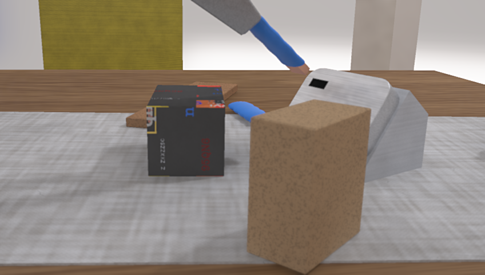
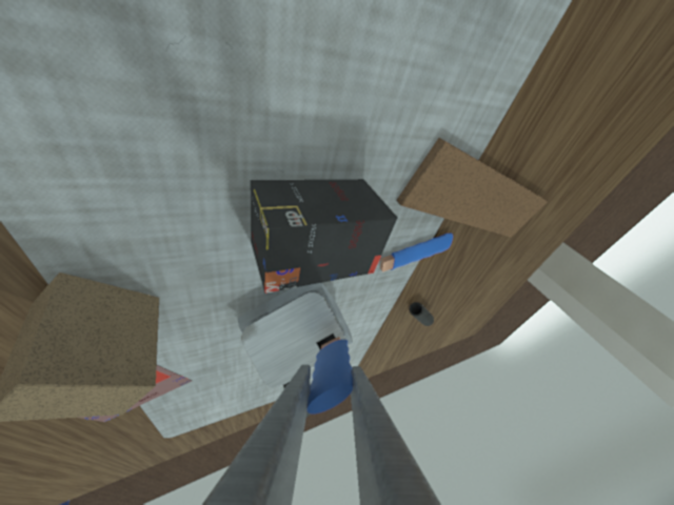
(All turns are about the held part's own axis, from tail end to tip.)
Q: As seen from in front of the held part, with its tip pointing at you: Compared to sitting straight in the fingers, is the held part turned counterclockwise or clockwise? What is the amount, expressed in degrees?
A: clockwise, 30.3°
